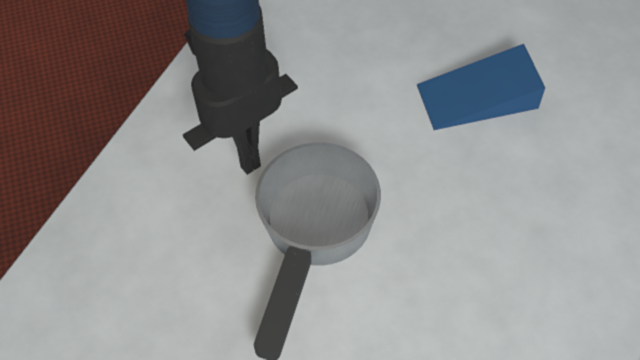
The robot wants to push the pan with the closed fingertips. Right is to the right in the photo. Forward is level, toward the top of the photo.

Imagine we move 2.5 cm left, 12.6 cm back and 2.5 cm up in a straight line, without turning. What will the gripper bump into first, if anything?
Nothing
